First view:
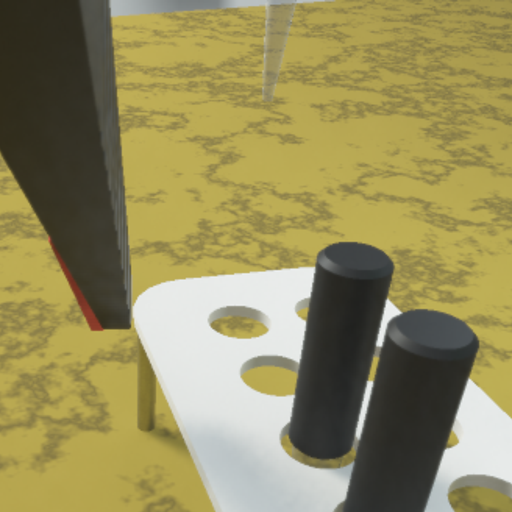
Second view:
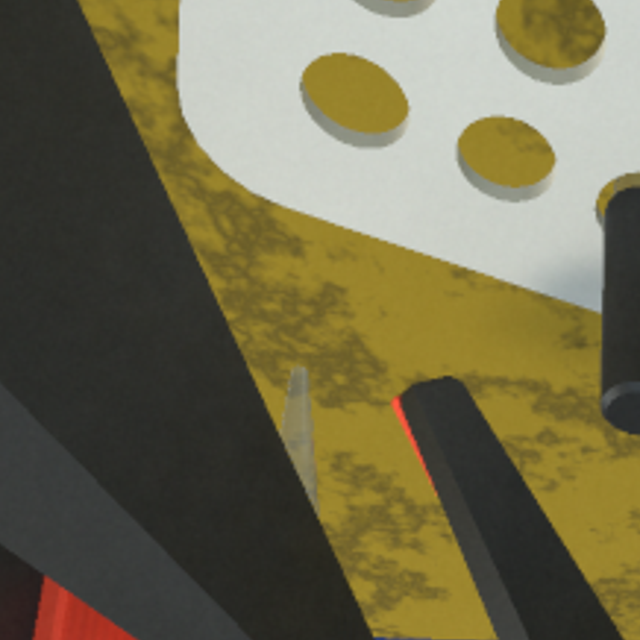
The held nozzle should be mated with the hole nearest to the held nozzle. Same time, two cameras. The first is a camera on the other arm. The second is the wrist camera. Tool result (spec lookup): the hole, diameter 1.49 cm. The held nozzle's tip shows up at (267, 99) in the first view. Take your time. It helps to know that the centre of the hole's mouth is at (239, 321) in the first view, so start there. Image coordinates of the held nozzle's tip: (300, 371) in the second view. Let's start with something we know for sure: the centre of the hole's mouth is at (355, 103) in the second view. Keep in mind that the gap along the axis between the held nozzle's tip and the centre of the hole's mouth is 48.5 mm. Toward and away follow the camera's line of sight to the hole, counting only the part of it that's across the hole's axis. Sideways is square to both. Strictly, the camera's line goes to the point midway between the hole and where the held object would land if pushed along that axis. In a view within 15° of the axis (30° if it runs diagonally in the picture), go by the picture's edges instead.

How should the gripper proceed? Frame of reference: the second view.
Swing the held nozzle's rear end 3° left, pivoting on its tip. Move the held nozzle 3.2 mm right and 2.7 mm farther from the camera. Then slide it straight in.
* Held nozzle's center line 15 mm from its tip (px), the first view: (279, 16)
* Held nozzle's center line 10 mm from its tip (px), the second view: (296, 438)
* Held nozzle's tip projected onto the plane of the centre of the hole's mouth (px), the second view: (333, 78)
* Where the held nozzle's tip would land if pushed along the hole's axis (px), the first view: (244, 313)
